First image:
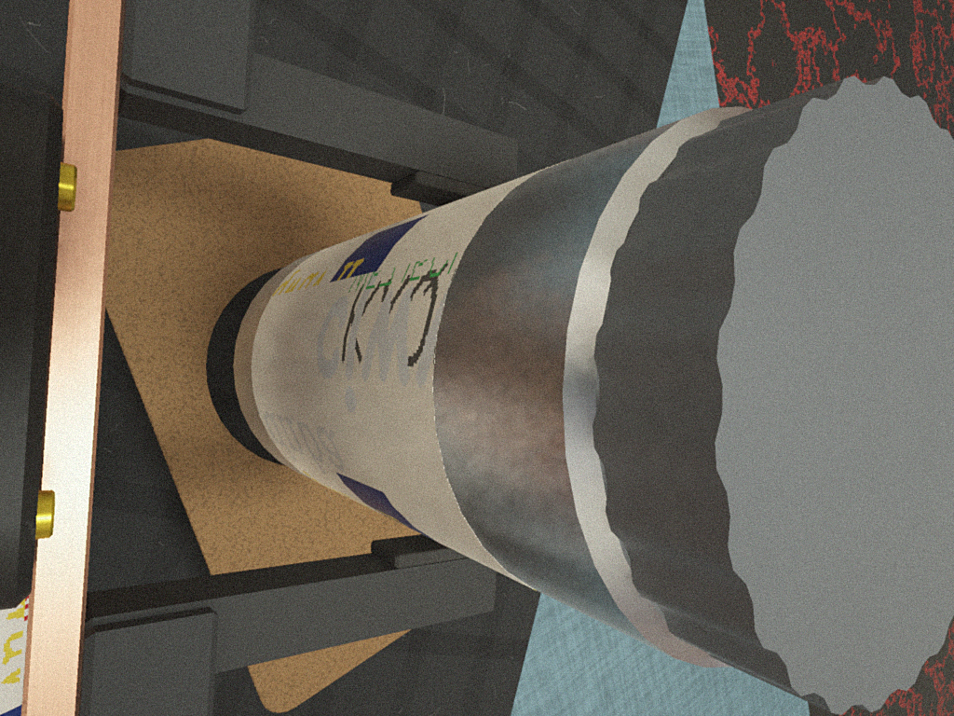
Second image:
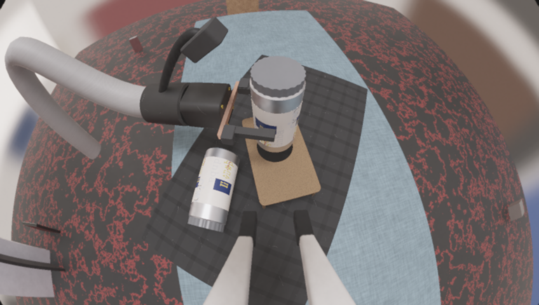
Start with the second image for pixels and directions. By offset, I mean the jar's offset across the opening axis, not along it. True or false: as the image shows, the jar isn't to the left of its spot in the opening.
False
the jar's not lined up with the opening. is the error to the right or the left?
to the left
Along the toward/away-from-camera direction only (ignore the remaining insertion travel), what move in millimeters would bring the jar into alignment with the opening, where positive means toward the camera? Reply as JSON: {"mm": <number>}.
{"mm": 1}
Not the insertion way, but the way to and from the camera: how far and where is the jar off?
1 mm too far from the camera
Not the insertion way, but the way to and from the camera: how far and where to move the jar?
1 mm closer to the camera
